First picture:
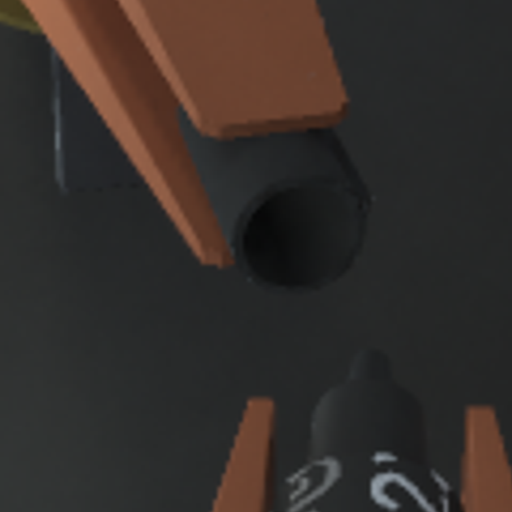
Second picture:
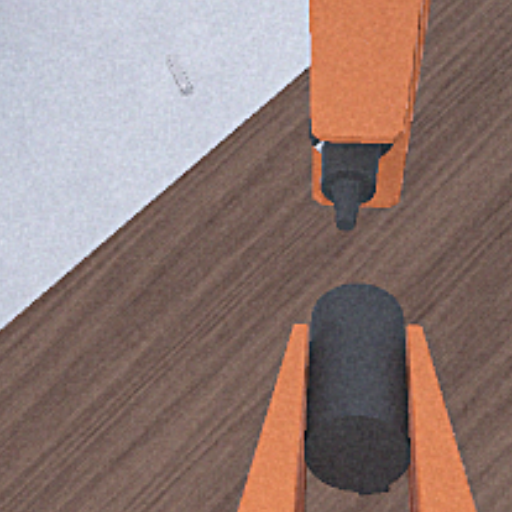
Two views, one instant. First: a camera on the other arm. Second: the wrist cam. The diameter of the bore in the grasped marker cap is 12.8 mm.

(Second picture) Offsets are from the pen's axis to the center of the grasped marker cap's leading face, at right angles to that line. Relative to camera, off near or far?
Near
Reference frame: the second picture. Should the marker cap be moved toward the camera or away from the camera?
away from the camera
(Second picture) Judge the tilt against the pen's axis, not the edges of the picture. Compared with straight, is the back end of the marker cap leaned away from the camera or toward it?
Toward the camera
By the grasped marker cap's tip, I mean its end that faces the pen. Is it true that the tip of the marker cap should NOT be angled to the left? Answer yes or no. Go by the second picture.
yes
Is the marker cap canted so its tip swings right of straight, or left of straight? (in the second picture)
Left
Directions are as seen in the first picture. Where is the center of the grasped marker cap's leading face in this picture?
(300, 237)
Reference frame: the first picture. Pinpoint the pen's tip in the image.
(371, 363)
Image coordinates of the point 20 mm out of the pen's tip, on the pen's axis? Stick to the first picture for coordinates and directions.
(373, 244)
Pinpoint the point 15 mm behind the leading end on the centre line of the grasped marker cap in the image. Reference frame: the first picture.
(267, 170)
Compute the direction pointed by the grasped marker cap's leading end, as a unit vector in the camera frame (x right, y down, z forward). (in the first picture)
[0.21, 0.47, -0.86]
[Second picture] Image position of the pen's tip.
(345, 225)
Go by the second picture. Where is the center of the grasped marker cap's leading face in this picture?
(357, 318)
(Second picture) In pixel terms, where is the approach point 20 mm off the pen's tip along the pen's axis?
(338, 314)
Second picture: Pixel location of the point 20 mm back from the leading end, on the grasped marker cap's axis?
(357, 403)
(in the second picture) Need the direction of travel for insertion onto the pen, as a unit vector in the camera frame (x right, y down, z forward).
[0.11, -0.76, 0.64]
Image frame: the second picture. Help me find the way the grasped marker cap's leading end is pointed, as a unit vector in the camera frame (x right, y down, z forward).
[0.08, -0.54, 0.84]
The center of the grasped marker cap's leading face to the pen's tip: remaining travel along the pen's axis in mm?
26.0 mm
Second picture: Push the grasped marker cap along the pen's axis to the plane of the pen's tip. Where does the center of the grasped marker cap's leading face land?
(364, 198)
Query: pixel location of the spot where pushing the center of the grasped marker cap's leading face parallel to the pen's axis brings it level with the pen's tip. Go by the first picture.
(288, 388)
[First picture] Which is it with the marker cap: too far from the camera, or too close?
Too far from the camera, 3.8 mm.
